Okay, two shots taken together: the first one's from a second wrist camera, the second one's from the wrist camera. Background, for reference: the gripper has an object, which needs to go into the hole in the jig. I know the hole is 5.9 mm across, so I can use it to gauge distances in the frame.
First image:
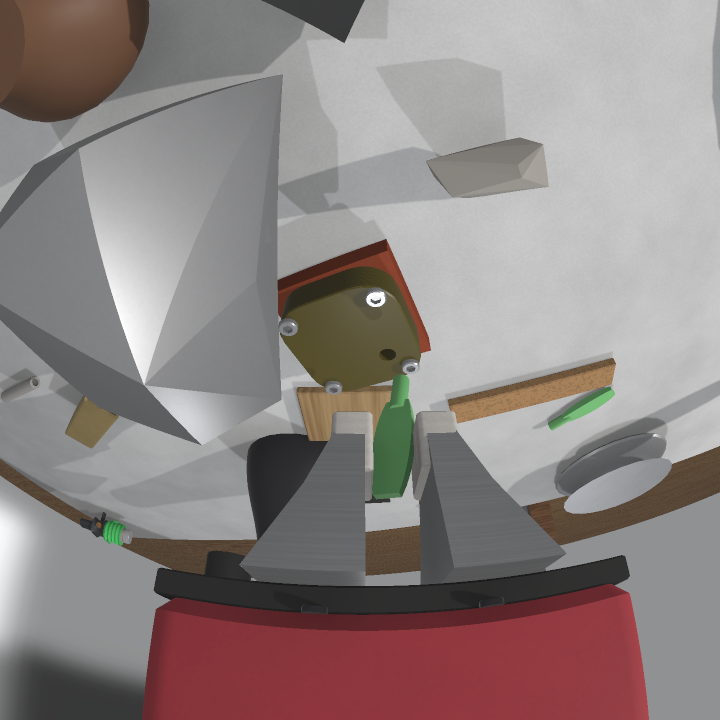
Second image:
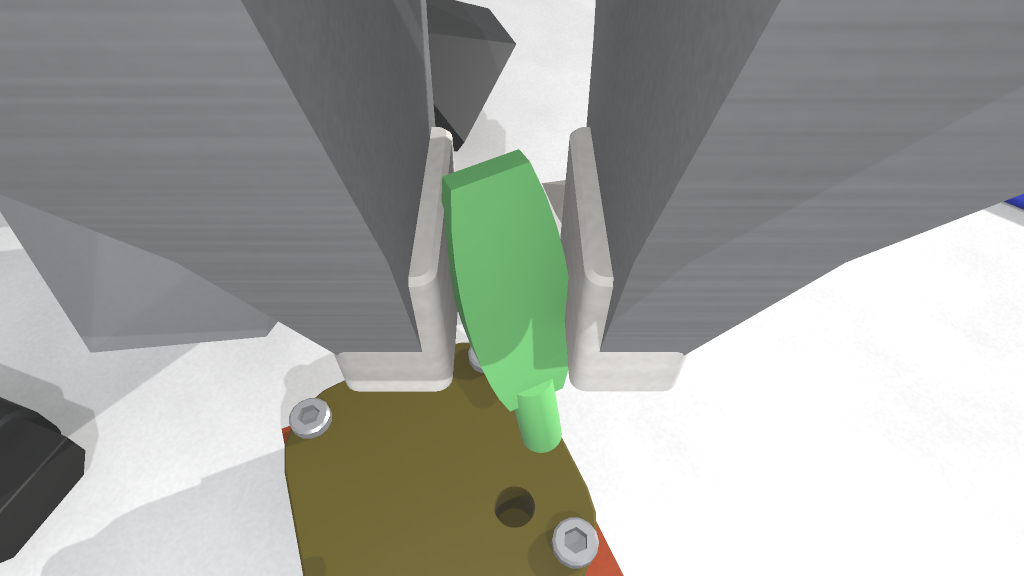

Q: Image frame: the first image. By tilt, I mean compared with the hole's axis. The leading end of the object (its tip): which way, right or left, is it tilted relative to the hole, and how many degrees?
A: Right, 8°
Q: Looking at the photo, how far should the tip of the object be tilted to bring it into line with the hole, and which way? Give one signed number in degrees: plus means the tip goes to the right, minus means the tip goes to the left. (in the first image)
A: -8°
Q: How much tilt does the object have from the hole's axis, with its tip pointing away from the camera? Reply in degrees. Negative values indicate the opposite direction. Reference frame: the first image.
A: 7
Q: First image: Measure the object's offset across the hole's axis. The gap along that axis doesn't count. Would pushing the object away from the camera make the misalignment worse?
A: No
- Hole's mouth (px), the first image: [387, 354]
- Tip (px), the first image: [401, 380]
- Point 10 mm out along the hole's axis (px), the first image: [388, 377]
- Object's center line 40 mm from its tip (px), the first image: [387, 493]
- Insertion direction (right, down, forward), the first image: [0.00, -0.74, 0.67]
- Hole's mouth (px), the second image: [514, 506]
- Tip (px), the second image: [541, 435]
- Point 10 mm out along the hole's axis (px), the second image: [514, 480]
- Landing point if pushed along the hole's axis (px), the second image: [537, 478]
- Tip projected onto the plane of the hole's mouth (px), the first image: [398, 346]
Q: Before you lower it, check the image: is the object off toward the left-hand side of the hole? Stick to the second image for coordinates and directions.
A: No
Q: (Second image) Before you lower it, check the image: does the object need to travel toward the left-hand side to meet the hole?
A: Yes
